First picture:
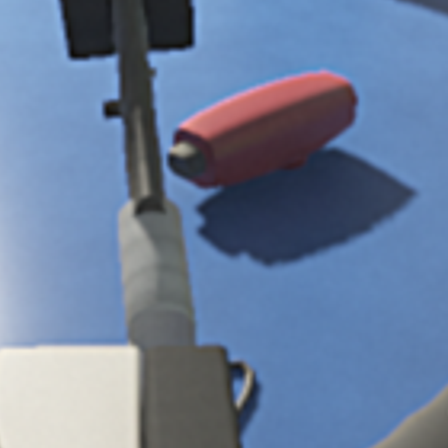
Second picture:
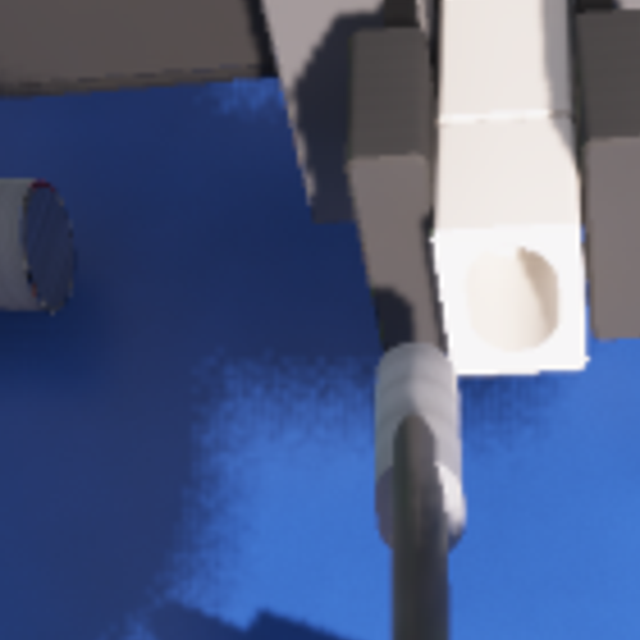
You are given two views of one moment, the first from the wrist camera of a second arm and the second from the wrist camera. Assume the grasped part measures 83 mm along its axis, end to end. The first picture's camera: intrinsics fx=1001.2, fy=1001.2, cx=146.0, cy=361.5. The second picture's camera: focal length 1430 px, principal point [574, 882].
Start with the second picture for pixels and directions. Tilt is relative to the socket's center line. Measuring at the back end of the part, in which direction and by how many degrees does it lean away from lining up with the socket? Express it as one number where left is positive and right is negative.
-2°
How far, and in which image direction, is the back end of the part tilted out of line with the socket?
2° to the right
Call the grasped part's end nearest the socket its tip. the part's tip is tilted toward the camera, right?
no
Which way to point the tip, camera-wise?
Toward the camera.
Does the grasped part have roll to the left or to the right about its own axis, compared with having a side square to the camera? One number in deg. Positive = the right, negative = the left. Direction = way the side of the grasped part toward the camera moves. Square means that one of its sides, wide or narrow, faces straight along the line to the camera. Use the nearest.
-4
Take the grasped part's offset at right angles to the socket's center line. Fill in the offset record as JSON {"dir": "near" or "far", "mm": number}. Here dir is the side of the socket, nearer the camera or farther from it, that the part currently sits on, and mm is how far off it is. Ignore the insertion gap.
{"dir": "far", "mm": 2}
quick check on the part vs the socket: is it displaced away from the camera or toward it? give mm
away from the camera, 2 mm
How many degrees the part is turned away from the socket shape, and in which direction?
4° clockwise
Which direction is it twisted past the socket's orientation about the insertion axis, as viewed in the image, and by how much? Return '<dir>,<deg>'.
clockwise,4
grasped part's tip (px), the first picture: [162, 341]
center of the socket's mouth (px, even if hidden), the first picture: [73, 411]
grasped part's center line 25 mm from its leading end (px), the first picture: [146, 192]
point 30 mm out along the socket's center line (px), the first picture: [83, 239]
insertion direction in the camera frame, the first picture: [0.01, 0.68, -0.74]
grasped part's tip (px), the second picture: [418, 391]
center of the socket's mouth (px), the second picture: [513, 303]
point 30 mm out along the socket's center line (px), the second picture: [514, 529]
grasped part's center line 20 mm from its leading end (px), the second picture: [419, 525]
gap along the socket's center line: 11 mm
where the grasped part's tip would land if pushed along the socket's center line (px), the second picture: [421, 313]
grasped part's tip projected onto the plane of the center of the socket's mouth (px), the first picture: [165, 413]
